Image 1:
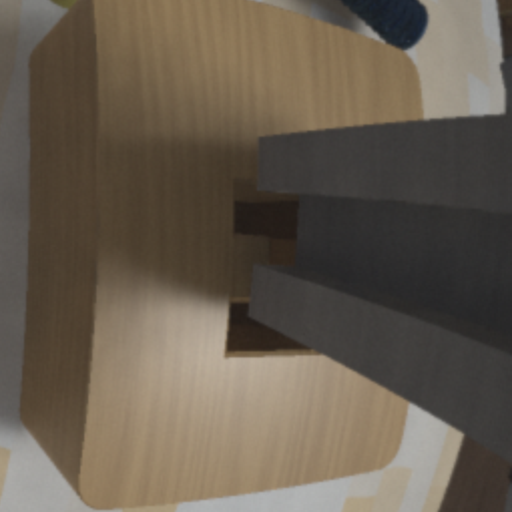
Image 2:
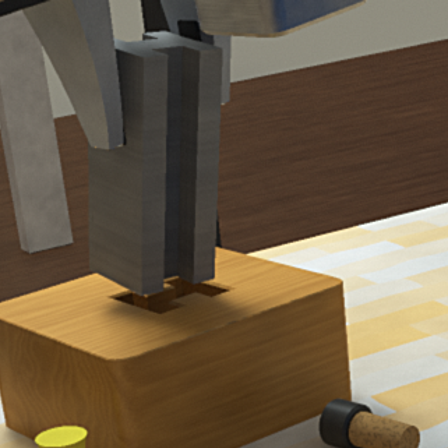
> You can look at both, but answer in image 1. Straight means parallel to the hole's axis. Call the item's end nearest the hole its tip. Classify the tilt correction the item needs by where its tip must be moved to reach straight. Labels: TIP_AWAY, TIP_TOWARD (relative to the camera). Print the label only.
TIP_TOWARD
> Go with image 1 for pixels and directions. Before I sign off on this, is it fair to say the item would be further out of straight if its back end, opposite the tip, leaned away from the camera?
No
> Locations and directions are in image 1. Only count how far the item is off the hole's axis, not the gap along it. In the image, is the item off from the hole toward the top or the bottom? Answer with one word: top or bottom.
top
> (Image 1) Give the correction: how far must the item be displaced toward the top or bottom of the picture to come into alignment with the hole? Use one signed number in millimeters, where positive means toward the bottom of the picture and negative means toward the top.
+7.9 mm
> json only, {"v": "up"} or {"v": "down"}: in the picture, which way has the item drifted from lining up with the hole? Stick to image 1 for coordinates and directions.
{"v": "up"}
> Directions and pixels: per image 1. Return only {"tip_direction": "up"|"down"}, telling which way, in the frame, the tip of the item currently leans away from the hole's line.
{"tip_direction": "up"}
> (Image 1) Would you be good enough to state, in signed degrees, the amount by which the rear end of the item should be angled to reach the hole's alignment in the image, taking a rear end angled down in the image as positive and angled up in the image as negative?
-5°
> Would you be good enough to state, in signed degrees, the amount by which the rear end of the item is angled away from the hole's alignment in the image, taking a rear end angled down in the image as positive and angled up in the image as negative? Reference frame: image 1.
+5°
